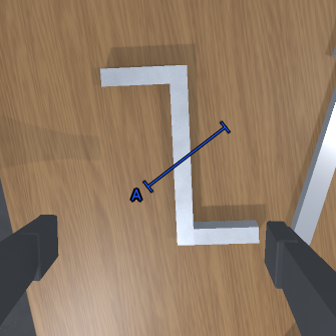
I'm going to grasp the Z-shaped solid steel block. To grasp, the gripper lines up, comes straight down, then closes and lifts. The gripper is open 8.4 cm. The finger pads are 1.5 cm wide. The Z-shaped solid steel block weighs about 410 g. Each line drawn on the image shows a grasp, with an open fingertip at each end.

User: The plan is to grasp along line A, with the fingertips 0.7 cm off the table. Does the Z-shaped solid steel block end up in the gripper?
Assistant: Yes
